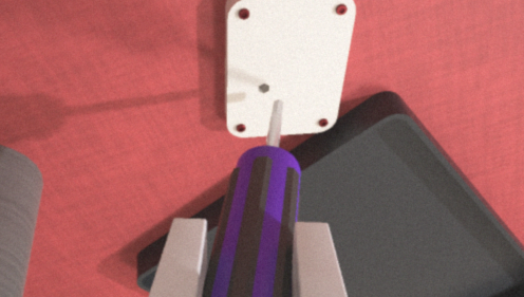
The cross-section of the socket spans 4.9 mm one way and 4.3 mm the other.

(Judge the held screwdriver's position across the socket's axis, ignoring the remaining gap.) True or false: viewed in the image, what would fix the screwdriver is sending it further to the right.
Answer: False

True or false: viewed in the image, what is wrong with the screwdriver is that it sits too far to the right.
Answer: True

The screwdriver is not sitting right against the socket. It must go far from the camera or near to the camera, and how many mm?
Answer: Near to the camera, by 2 mm.

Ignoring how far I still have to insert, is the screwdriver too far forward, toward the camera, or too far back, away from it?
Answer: It's too far back.

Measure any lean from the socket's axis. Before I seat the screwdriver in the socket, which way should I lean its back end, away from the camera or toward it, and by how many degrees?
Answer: Away from the camera, by 11 degrees.

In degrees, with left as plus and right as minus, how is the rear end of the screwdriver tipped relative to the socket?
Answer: +13°
